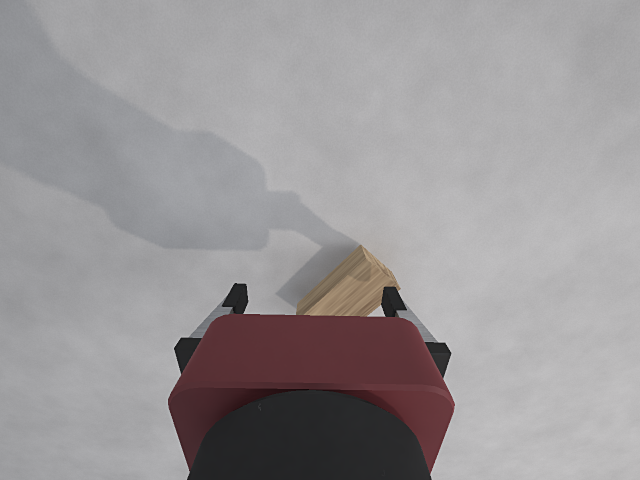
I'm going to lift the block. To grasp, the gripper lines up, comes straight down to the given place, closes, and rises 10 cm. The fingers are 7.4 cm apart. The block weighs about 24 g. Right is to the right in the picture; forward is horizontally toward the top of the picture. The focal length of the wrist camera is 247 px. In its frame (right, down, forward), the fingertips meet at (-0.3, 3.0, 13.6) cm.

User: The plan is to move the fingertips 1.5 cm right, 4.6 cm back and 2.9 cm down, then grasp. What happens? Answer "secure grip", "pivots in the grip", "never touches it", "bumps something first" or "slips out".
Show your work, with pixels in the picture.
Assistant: Open fingertips: (285, 321) and (386, 323)
Their height above the table: 0.6 cm
Way in: clear.
The fingers overlap it by 1.5 cm from their tips.
They meet a corner or a slope.
That's too steep for friction to hold.
Answer: slips out
